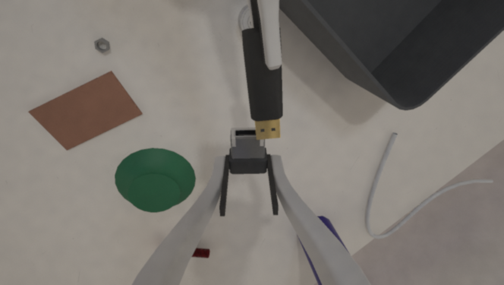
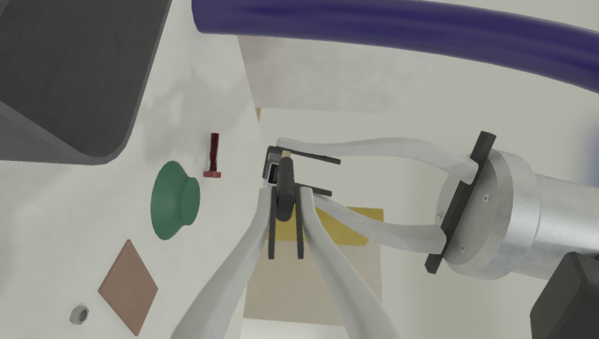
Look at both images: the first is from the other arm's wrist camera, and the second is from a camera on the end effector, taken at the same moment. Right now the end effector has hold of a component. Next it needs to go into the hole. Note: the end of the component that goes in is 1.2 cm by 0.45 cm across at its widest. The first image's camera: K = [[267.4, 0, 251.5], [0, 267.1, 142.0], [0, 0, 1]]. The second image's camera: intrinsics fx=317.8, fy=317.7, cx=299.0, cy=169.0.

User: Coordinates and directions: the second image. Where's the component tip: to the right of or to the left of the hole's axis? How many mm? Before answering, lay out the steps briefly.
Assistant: Tip at (284, 159), hole at (273, 174)
Gap along the axis ≈ 0.7 mm
Pushed straight in, it lands at (284, 159)
Its miss has a component of 10.0 px right
Scale that way ≈ 1.68 px/mm
Offset = 10.0 / 1.68 = 6.0 mm
So: right, 6.0 mm
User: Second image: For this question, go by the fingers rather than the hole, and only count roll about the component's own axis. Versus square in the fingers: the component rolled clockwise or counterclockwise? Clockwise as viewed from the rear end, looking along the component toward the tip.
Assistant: clockwise
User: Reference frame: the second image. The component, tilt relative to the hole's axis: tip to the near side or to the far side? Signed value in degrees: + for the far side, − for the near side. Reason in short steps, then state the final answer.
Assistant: If it were straight, the component would be seen about 19° from end-on
It's seen about 24° from end-on
Its rear end leans 24 - 19 = 5° to the far side, so its tip points to the near side
So: -5
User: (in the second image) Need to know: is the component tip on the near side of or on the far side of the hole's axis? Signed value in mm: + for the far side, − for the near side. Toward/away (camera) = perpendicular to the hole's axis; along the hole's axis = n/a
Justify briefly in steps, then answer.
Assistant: The second image: tip at (284, 159), hole at (273, 174)
The first image: tip at (268, 136), hole at (247, 132)
Let g be the gap along the axis, d the offset away from the second image's camera, and s the offset to the right in the second image
s ≈ 5.9 mm
In the second image it looks -9.0 mm out along the axis: 0.37 g + 0.93 d - 0.04 s = -9.0
In the first image it looks -2.0 mm out along the axis: 0.82 g - 0.08 d - 0.56 s = -2.0
Solving: g = 0.6 mm, d = -9.7 mm
So: -9.7
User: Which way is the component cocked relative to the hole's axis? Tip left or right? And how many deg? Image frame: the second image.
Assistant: left, 1 degree
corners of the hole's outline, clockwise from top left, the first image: (235, 130), (259, 129), (260, 135), (235, 136)
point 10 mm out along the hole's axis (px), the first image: (247, 116)
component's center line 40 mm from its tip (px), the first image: (262, 59)
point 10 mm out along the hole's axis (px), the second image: (273, 180)
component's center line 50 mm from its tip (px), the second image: (285, 205)
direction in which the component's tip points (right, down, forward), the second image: [-0.05, -0.44, 0.90]
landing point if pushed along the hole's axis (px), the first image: (268, 137)
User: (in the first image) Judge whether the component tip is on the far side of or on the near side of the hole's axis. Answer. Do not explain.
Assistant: near side
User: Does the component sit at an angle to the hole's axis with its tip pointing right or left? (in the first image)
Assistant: right
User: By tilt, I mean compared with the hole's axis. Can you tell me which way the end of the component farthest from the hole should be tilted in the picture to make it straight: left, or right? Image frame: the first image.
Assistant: Right
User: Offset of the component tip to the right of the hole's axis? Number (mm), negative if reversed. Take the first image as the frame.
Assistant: 10.6
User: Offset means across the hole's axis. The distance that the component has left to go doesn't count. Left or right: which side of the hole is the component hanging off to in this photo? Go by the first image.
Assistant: right
